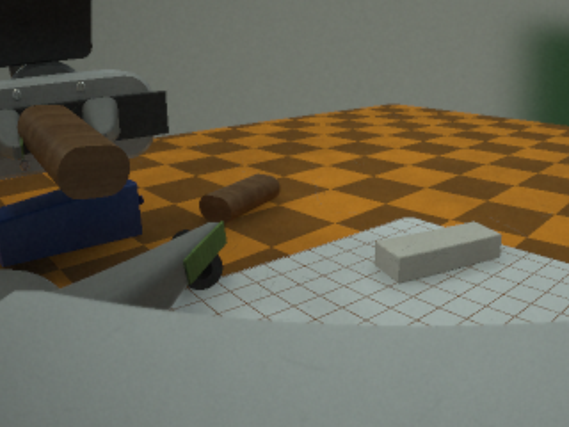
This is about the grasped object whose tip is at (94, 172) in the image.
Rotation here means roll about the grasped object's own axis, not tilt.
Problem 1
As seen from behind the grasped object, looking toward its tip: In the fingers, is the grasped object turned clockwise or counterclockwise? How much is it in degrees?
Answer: counterclockwise, 9°

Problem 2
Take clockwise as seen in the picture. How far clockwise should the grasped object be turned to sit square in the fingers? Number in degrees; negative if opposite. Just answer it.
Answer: -9

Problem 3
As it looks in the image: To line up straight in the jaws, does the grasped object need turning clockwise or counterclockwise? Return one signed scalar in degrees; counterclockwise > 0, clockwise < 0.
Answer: 9
